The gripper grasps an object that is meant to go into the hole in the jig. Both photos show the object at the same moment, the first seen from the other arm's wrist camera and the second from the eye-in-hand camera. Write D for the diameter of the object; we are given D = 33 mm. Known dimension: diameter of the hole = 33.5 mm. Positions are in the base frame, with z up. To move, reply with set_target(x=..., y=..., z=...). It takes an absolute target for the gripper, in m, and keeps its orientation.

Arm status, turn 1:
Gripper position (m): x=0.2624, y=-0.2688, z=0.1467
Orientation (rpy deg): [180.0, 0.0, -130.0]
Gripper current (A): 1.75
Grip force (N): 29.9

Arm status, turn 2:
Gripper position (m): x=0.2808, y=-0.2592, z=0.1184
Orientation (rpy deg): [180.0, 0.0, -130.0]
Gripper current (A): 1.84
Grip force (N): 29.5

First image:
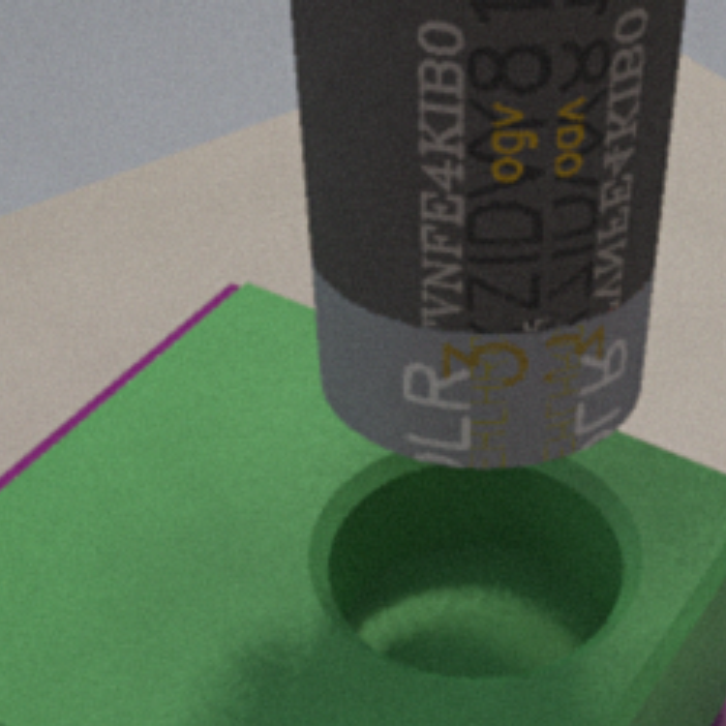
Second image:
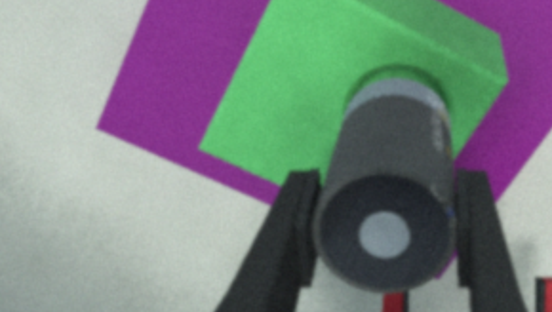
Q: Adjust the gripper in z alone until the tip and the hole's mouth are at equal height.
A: set_target(x=0.2808, y=-0.2592, z=0.0988)

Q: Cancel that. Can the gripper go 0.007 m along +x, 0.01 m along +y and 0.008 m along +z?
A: set_target(x=0.2878, y=-0.2492, z=0.1264)
